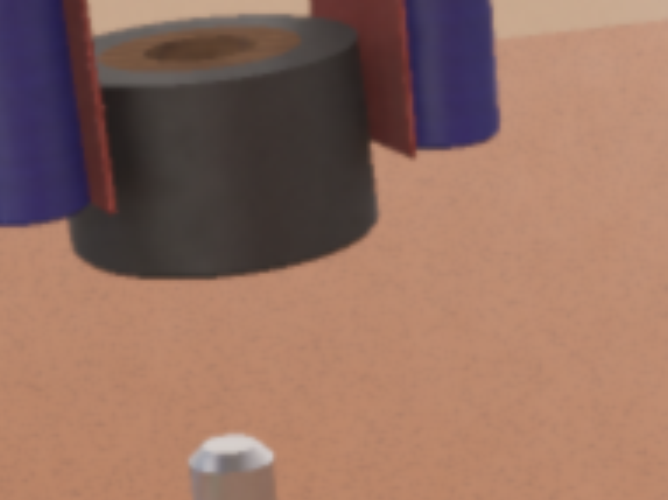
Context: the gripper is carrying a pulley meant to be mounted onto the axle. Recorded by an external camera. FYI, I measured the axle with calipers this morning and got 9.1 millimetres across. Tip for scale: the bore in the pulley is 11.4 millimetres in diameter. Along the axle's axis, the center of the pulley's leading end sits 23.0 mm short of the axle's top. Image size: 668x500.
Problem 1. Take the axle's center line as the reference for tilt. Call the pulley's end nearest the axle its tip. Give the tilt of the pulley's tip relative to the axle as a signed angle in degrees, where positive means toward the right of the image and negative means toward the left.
+3°
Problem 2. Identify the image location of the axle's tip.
(229, 444)
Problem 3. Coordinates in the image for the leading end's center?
(227, 236)
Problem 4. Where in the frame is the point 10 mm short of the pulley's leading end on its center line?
(214, 141)
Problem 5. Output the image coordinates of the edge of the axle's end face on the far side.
(228, 435)
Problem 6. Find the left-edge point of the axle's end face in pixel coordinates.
(202, 446)
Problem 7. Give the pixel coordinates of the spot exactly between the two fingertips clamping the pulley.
(224, 164)
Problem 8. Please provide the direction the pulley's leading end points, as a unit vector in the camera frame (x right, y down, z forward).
[0.06, 0.90, 0.44]
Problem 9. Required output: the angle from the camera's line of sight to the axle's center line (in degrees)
71
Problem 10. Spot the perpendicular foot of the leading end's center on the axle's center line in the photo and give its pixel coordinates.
(209, 235)
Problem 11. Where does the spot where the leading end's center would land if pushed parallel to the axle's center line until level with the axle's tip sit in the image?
(247, 445)
